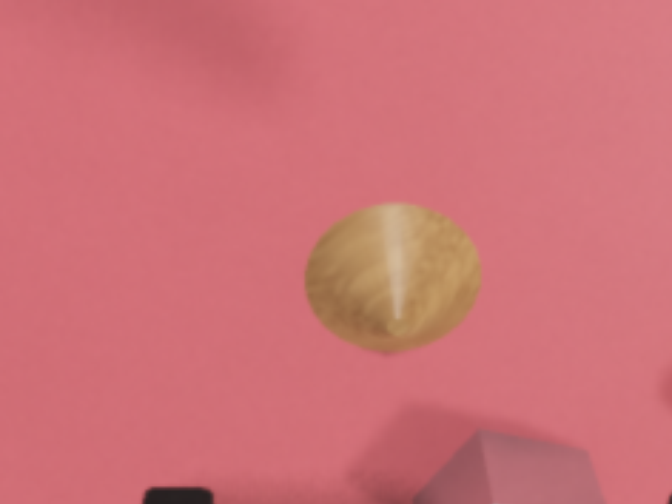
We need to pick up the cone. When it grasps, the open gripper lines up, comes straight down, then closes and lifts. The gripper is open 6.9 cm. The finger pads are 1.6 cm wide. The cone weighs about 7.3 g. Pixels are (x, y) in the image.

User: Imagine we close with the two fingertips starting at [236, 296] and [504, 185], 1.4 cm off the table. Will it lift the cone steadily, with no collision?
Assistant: No.
